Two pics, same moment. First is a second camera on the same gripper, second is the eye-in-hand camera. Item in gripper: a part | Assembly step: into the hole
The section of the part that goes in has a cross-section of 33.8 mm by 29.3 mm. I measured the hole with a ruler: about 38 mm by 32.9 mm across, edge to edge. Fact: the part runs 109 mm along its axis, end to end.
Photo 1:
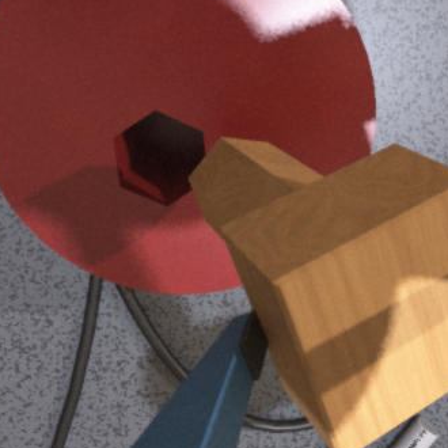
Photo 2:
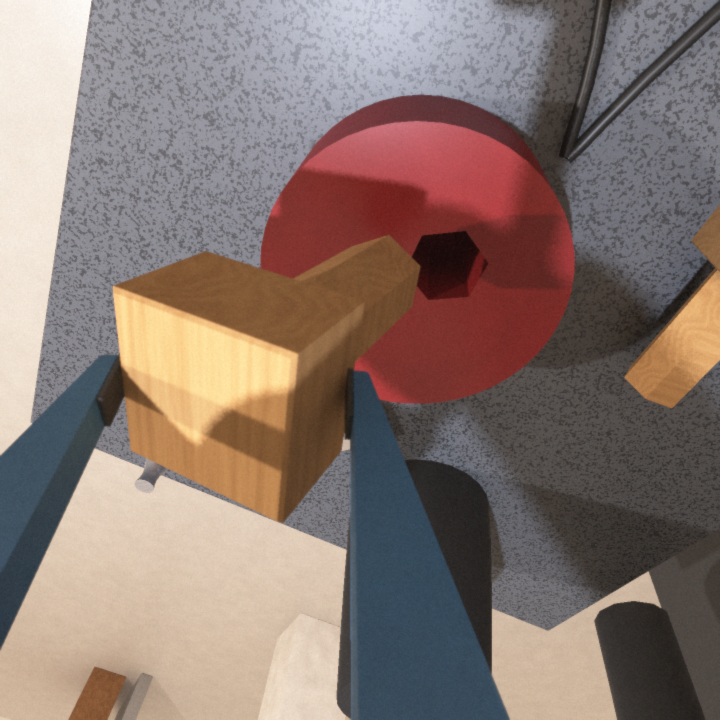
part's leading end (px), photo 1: [237, 181]
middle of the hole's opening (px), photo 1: [161, 159]
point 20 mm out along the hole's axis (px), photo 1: [154, 174]
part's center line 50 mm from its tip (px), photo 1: [296, 230]
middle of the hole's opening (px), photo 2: [446, 267]
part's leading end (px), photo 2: [382, 276]
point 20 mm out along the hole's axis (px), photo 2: [446, 288]
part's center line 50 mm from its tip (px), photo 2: [321, 320]
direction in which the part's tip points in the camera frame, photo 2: [0.42, -0.41, 0.81]
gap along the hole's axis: 34 mm
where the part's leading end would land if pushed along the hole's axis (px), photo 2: [388, 241]
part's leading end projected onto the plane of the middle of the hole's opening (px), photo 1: [239, 155]

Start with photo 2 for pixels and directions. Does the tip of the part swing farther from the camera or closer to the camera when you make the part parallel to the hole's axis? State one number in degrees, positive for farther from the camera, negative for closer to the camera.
-9.0

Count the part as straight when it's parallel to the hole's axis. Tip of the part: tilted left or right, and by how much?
Right by 18.0°

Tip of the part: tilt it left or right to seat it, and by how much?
Left by 18.0°

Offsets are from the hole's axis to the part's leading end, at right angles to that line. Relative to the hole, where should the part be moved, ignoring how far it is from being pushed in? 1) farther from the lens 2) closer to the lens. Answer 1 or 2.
1

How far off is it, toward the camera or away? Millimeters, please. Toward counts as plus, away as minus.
+11 mm

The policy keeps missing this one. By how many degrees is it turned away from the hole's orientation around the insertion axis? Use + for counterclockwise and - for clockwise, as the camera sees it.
14.8°

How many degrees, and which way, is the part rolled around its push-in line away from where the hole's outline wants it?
14.8° counterclockwise.

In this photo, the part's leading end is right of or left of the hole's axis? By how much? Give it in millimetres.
left, 27 mm

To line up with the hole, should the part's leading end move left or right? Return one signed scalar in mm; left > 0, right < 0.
-27
